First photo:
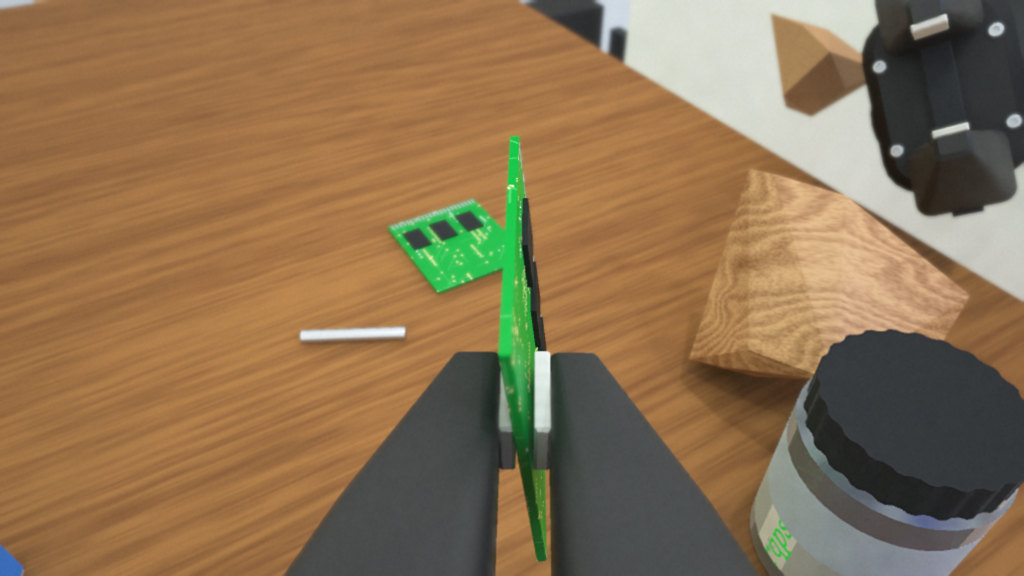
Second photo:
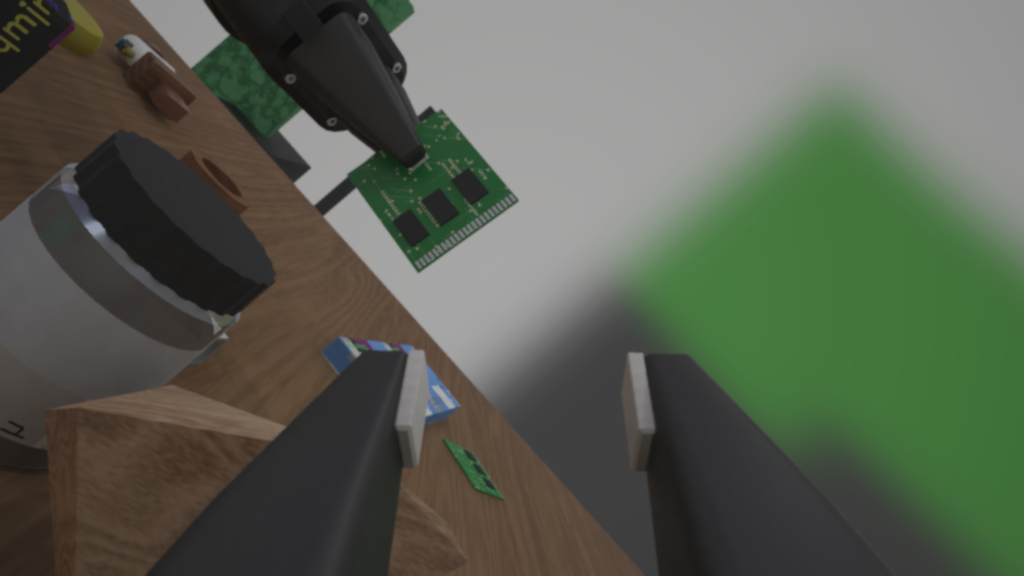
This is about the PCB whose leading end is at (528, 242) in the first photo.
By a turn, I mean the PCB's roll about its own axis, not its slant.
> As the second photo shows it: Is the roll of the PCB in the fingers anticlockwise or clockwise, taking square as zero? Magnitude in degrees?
7° clockwise
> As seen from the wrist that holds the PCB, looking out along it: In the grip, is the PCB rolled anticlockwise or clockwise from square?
Anticlockwise
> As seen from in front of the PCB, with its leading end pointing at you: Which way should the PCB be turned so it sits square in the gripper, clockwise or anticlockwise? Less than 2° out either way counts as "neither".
Anticlockwise
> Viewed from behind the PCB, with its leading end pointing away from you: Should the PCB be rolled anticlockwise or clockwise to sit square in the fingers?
Clockwise
